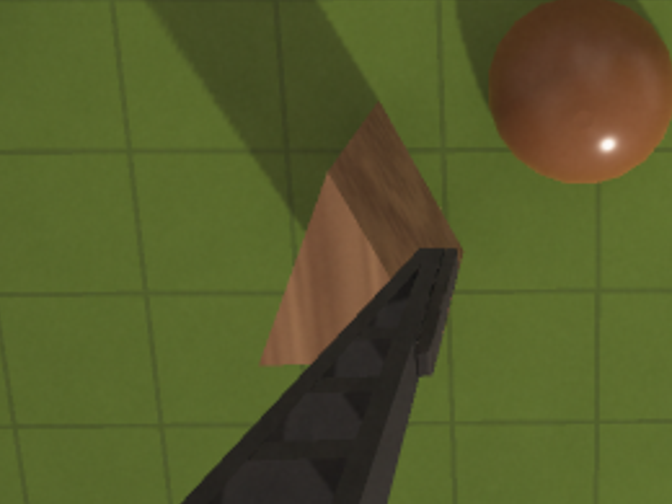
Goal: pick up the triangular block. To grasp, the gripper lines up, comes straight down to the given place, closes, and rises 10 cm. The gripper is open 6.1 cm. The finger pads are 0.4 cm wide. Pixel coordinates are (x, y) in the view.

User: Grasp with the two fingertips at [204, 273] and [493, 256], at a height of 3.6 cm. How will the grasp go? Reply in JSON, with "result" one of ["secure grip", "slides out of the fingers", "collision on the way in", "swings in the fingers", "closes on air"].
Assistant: {"result": "secure grip"}
